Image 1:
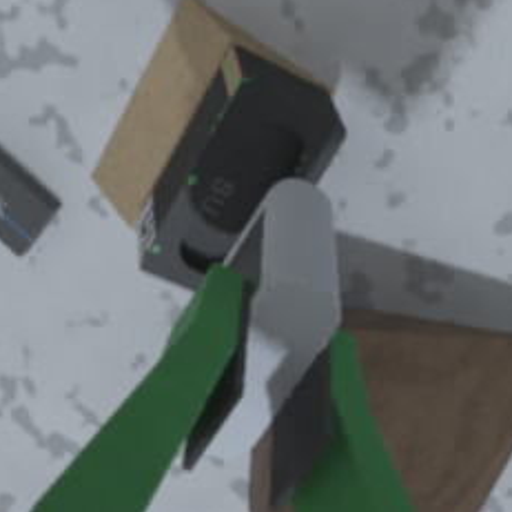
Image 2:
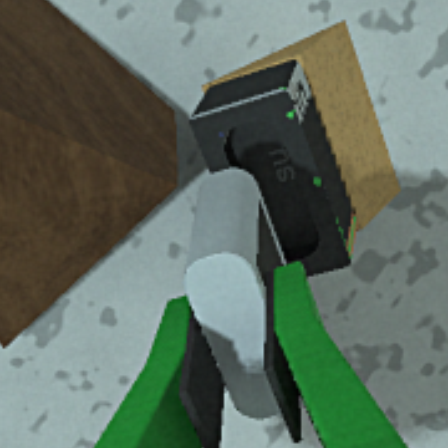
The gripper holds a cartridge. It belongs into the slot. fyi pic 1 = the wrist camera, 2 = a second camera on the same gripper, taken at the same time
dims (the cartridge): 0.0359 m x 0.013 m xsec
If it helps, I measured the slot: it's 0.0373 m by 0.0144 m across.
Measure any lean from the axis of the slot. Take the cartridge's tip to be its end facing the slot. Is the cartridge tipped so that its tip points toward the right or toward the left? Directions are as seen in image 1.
Its tip points toward the right.
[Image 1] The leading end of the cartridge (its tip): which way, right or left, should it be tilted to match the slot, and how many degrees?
Left, 7.4°
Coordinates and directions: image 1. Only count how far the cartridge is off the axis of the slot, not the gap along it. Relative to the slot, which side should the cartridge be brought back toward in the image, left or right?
Left
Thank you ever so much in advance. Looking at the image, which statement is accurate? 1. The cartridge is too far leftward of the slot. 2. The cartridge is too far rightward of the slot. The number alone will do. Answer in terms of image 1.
2
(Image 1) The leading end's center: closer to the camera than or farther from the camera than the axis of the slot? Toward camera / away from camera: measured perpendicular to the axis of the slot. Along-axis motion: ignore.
farther
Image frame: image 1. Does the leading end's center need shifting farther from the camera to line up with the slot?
no
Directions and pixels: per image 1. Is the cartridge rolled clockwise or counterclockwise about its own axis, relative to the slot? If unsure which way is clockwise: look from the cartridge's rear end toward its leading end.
clockwise
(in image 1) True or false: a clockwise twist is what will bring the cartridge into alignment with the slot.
False
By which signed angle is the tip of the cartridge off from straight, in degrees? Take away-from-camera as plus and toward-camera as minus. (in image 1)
+5.6°
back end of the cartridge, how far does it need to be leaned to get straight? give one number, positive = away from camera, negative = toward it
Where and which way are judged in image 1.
+5.6°
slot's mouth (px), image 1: (241, 202)
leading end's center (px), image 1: (264, 260)
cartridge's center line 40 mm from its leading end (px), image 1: (258, 367)
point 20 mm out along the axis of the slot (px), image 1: (252, 248)
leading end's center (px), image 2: (248, 243)
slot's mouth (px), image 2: (272, 194)
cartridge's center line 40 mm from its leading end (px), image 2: (243, 334)
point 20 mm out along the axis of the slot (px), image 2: (259, 233)
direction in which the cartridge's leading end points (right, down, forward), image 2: [0.00, -0.49, 0.87]
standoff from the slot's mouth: 23 mm
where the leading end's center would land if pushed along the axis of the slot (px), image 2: (264, 197)
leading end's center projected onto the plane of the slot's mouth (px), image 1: (250, 205)
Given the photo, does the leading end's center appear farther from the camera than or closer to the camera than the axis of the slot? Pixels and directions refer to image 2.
farther
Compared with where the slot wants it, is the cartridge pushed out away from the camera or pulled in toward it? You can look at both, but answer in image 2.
Pushed out
